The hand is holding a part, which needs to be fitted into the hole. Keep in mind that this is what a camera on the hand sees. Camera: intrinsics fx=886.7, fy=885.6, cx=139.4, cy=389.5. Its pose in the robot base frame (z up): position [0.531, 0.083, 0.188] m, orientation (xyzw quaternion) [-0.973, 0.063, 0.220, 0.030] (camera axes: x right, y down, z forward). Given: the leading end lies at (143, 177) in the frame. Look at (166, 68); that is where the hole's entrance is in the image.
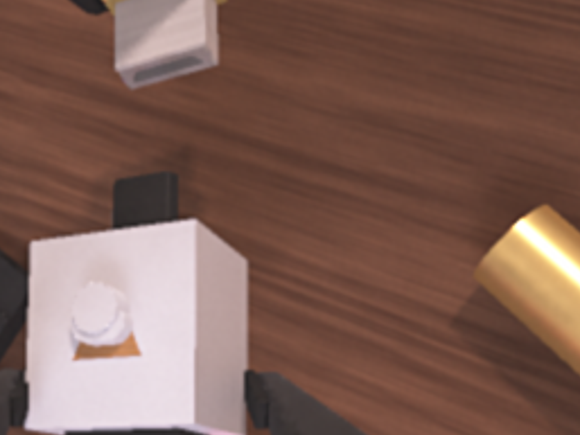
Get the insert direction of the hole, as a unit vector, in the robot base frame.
[0.00, 0.97, -0.23]
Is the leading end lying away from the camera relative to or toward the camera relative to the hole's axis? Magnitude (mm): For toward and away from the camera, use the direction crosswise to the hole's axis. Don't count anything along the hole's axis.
Away, 2 mm
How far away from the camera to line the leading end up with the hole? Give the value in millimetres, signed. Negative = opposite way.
-2
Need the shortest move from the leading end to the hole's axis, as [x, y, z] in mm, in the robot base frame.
[4.0, 0.0, -0.1]
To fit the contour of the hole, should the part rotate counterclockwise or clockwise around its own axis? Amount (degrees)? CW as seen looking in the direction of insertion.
Clockwise, 1°
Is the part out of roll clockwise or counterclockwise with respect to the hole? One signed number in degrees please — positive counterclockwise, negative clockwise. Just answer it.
1
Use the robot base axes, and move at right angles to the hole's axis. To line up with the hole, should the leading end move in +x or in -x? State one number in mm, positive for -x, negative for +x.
-4
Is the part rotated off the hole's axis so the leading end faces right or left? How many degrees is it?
Right, 2°
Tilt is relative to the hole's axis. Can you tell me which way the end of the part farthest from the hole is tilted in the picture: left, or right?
Left
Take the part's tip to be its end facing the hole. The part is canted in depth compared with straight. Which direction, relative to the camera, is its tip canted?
Toward the camera
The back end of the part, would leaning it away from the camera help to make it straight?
No
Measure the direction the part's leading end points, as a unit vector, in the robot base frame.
[0.09, 0.99, -0.10]
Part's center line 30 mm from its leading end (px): (139, 379)
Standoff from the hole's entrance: 17 mm
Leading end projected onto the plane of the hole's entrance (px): (142, 75)
